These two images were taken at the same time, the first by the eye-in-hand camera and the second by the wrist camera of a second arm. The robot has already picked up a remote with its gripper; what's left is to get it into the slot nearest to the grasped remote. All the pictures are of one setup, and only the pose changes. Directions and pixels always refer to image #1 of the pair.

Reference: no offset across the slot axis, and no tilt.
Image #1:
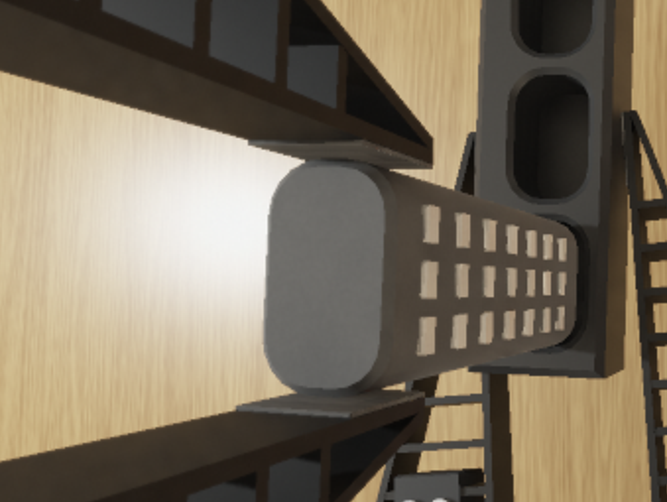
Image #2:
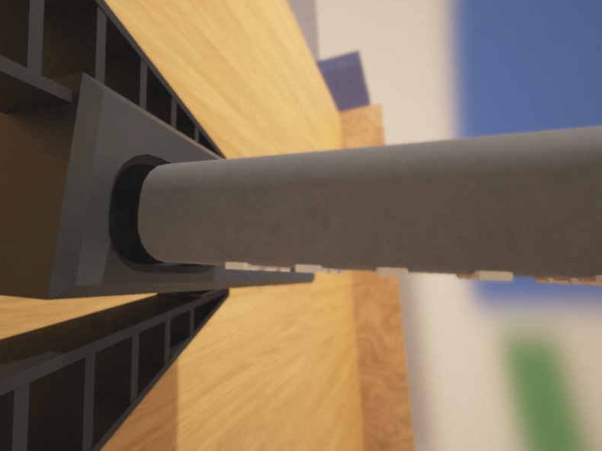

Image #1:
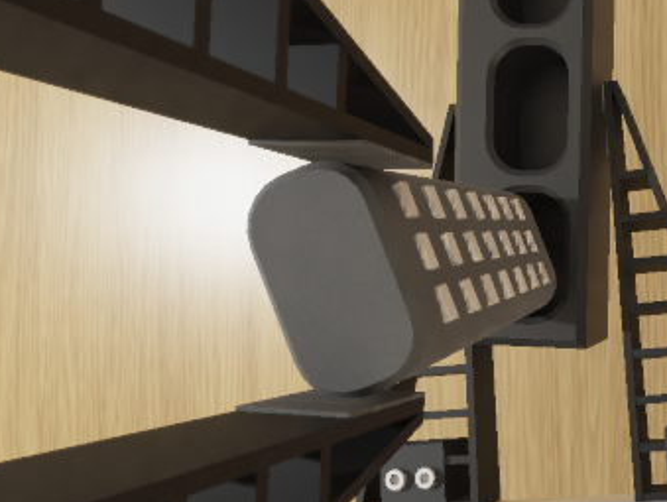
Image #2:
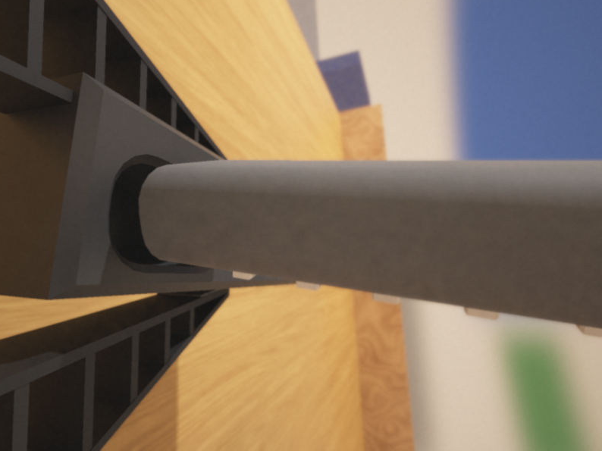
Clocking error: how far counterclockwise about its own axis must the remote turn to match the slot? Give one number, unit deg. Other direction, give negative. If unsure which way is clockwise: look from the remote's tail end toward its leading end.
-22

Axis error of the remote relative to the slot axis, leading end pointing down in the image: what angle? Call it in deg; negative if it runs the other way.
-2

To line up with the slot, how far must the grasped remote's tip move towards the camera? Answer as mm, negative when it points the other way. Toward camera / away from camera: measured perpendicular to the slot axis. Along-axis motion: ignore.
3
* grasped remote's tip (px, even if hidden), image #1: (509, 253)
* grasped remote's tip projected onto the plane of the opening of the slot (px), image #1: (513, 253)
